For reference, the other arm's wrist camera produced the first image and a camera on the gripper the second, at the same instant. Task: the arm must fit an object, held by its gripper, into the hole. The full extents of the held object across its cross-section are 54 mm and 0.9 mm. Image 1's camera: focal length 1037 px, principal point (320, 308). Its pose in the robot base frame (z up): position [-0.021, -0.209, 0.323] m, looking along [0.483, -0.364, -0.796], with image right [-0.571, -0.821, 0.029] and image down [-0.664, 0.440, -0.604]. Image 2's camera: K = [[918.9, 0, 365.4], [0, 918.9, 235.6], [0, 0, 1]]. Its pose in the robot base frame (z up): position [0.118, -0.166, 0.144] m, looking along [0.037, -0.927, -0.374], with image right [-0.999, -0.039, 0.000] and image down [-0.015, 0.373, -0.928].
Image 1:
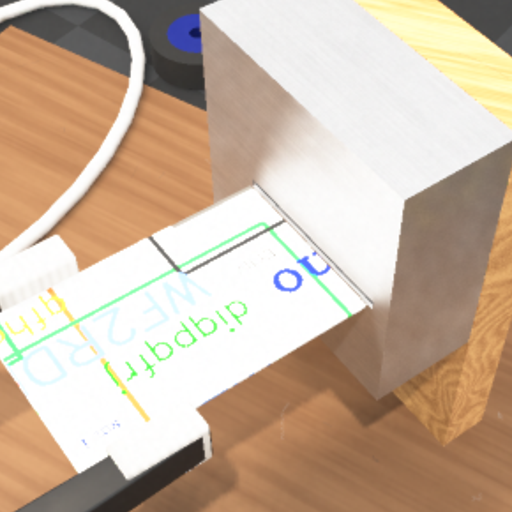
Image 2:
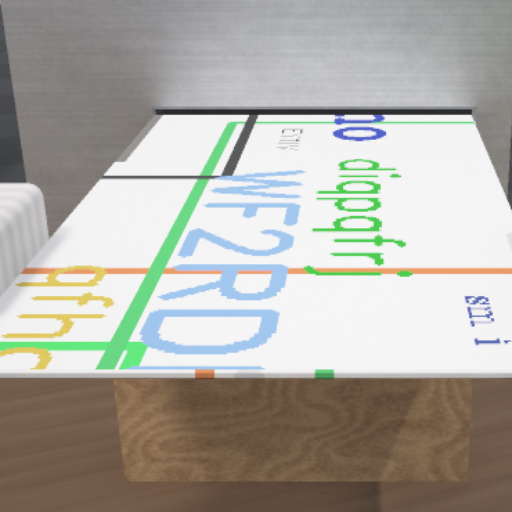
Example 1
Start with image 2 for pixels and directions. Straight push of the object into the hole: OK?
Yes. It's lined up and straight, so push it straight in.

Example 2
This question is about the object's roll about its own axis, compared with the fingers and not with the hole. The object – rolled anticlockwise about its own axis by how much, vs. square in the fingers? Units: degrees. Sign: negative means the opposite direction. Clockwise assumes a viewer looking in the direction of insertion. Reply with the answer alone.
0
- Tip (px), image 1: (306, 243)
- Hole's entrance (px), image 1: (310, 241)
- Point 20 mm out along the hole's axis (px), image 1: (251, 273)
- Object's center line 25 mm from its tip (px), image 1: (231, 284)
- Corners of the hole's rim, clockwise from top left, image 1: (255, 182), (370, 300), (369, 304), (255, 186)
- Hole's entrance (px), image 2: (313, 115)
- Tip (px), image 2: (313, 117)
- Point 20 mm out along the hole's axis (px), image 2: (306, 148)
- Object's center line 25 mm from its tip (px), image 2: (304, 160)
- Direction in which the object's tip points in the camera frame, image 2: [0.00, -0.37, 0.93]
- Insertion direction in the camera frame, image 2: [0.00, -0.37, 0.93]
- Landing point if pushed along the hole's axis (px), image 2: (313, 115)
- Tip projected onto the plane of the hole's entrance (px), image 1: (310, 241)
